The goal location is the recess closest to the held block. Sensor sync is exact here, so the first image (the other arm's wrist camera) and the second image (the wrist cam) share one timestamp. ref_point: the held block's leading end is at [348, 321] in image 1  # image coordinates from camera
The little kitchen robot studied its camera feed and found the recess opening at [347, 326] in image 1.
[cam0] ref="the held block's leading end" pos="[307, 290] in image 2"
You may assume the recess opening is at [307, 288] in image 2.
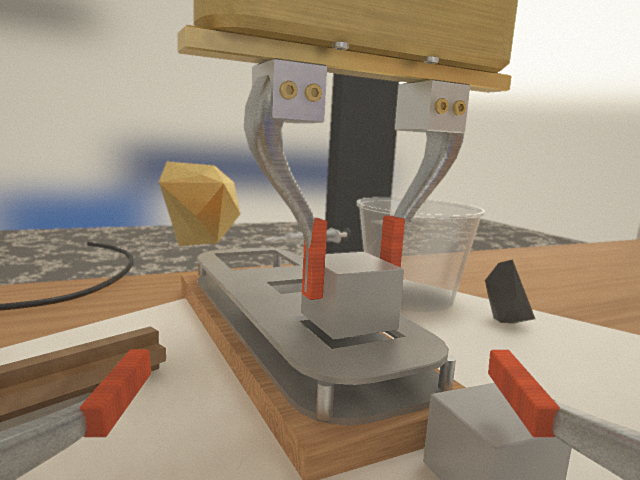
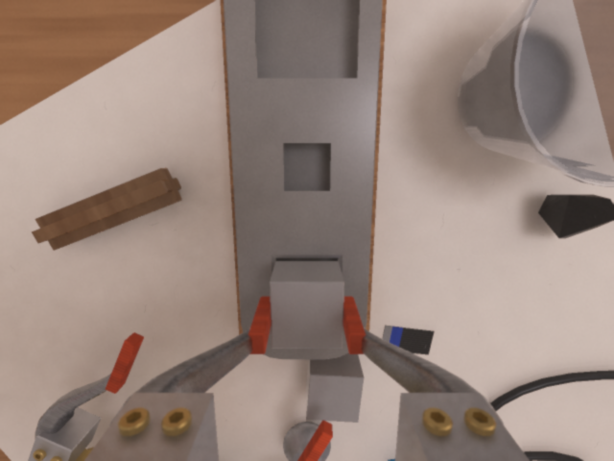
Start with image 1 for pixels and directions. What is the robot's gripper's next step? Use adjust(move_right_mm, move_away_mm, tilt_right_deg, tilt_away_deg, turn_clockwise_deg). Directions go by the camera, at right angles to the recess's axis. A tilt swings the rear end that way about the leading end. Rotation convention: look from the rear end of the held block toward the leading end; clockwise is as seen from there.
adjust(0.0, 0.0, 0, 0, 0)
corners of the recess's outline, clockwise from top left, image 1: [299, 318], [360, 310], [399, 335], [332, 346]
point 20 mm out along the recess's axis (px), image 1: [351, 275]
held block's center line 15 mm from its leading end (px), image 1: [350, 283]
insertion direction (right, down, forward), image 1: [-0.05, 0.97, 0.22]
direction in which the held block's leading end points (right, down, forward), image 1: [-0.05, 0.97, 0.22]
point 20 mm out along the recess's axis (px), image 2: [307, 309]
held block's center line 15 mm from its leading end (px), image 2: [307, 305]
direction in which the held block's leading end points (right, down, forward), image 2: [0.00, -0.23, 0.97]
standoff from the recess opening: 2.0 mm
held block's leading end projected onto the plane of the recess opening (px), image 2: [307, 288]
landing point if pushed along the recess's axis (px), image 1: [347, 326]
